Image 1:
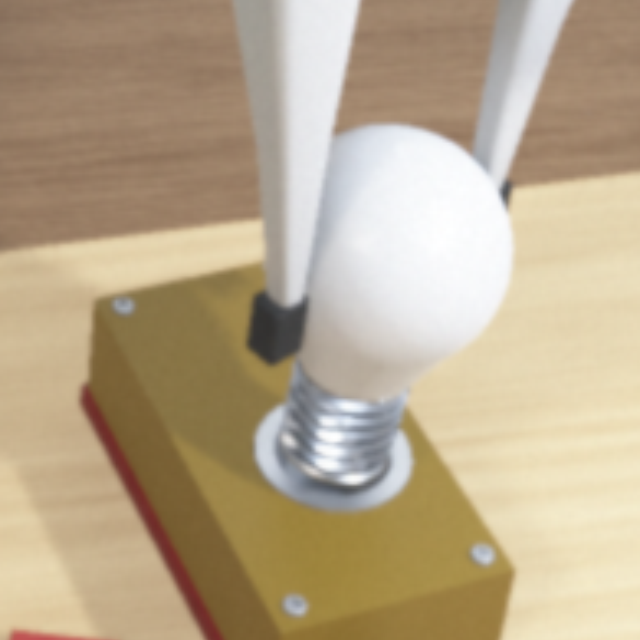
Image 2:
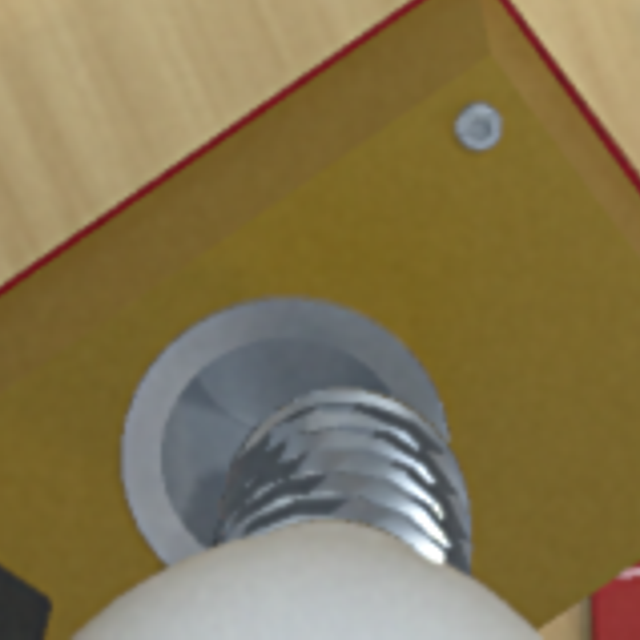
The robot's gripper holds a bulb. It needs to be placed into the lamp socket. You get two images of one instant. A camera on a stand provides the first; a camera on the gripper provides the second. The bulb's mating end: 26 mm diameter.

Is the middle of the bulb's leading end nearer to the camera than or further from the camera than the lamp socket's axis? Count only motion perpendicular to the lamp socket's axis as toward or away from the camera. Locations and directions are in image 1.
Nearer
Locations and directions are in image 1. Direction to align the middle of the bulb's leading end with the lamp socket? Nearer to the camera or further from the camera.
Further
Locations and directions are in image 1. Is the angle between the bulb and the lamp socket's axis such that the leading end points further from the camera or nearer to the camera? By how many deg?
2° nearer
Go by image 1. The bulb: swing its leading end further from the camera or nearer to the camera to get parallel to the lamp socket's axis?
Further
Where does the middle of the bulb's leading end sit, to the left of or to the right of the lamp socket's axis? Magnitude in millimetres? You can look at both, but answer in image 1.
0.2 mm left
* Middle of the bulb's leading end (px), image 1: [333, 445]
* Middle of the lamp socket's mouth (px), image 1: [333, 451]
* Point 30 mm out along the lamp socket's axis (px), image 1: [347, 354]
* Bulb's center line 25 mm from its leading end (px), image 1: [355, 362]
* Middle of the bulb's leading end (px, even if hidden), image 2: [347, 505]
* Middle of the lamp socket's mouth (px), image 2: [286, 457]
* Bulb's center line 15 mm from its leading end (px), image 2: [338, 593]
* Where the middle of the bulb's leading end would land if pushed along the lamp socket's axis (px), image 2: [348, 455]
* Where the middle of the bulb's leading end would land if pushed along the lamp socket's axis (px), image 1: [329, 472]
